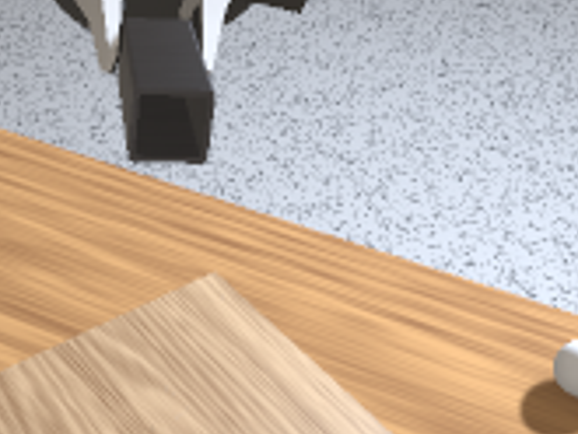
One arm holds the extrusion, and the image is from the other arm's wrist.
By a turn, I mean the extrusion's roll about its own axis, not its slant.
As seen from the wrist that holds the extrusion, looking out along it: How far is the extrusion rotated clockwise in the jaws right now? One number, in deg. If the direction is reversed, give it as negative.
11.4

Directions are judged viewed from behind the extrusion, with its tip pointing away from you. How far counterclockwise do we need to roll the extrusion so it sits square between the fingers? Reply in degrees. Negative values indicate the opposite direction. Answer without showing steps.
11.4

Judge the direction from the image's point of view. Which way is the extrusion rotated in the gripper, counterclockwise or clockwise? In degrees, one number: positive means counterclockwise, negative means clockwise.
11.4

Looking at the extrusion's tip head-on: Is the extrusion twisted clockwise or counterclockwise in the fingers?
counterclockwise
